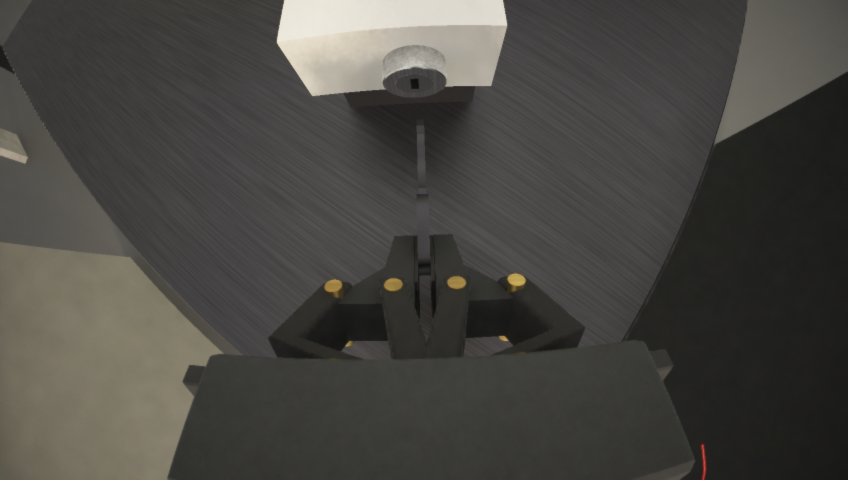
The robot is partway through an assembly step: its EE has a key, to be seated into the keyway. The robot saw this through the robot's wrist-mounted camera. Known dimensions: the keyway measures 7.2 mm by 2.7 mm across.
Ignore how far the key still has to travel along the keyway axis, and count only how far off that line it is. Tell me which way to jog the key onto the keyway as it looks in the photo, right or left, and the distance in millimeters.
Left, 1.5 millimeters
